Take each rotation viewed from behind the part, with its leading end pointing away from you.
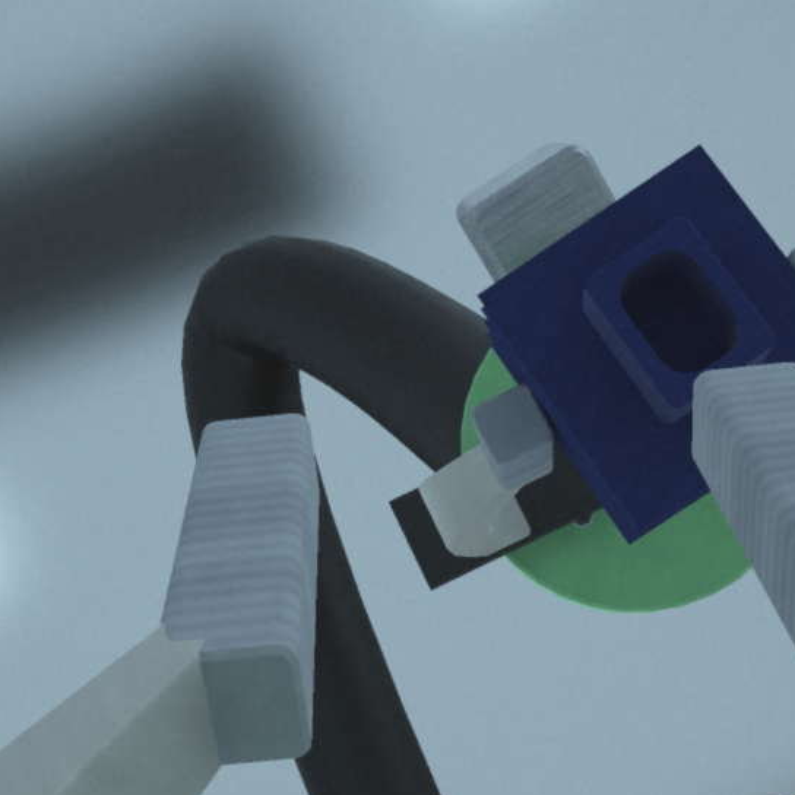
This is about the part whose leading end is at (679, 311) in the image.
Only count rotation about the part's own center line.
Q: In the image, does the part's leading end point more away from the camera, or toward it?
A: toward
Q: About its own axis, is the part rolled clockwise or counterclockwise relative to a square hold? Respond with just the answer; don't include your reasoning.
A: clockwise
